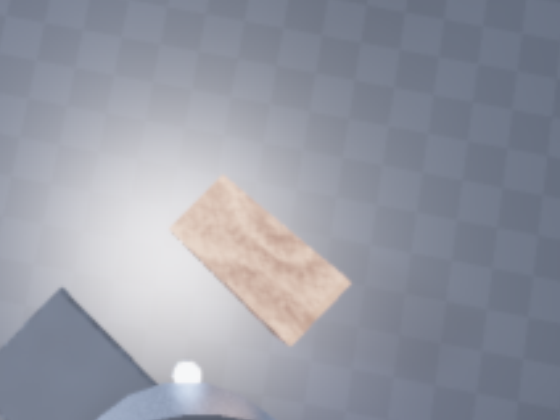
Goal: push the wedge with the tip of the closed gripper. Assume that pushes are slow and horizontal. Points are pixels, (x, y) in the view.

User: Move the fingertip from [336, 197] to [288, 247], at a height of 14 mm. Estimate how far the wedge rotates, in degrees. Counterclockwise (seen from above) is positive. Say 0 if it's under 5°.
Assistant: 0
